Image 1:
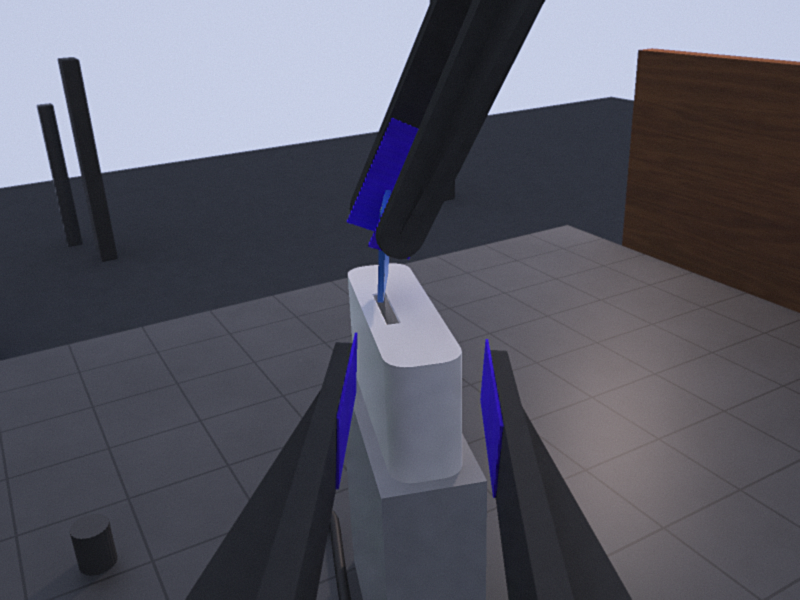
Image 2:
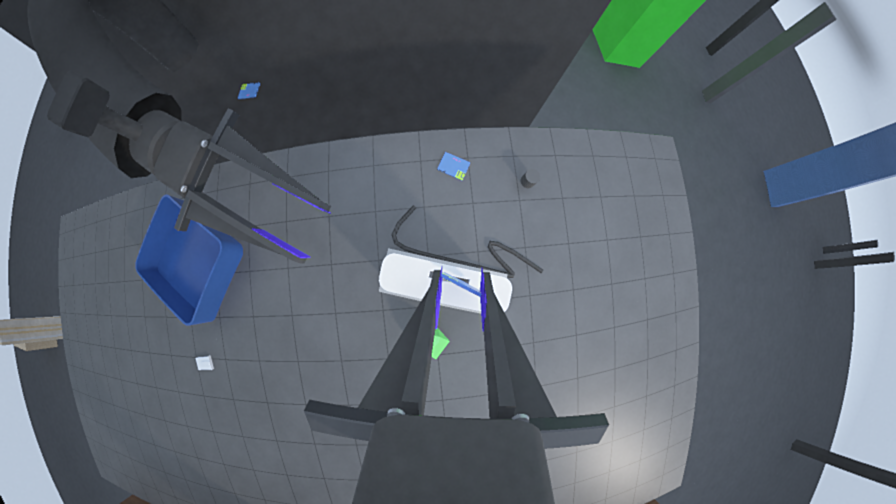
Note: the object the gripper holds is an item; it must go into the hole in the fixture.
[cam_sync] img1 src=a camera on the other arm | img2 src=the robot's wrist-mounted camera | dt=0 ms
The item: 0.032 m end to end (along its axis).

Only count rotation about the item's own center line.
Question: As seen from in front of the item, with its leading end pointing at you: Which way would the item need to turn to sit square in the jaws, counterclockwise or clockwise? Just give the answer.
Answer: clockwise
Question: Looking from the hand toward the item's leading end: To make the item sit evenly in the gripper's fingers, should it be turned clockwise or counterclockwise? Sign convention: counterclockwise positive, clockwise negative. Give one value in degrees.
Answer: 25
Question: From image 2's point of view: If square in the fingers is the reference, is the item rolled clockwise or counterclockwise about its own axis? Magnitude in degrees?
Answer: clockwise, 25°
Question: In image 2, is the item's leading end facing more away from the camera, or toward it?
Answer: away
